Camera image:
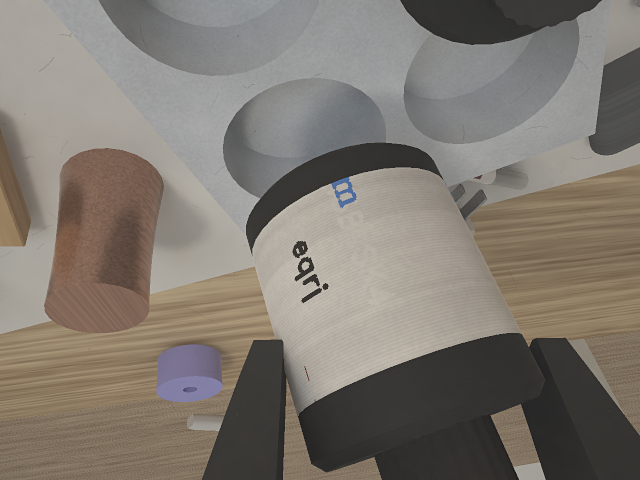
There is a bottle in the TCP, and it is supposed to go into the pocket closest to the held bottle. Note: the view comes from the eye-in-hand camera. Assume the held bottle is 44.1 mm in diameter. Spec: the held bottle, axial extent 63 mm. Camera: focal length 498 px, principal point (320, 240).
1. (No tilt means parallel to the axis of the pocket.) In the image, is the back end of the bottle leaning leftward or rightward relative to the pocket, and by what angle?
Rightward, 6.6°

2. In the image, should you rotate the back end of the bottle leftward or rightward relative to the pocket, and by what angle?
Leftward, 6.6°

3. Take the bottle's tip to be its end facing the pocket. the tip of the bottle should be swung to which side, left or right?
right

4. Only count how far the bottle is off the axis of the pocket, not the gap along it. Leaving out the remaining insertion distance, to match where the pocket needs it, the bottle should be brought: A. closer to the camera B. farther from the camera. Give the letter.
B

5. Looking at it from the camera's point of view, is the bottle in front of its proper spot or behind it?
front

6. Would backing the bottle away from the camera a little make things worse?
No

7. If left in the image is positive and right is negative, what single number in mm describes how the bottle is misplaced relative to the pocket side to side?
-5 mm

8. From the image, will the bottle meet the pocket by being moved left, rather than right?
Yes

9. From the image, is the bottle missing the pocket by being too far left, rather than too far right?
No

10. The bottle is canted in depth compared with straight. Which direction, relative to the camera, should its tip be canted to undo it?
Away from the camera
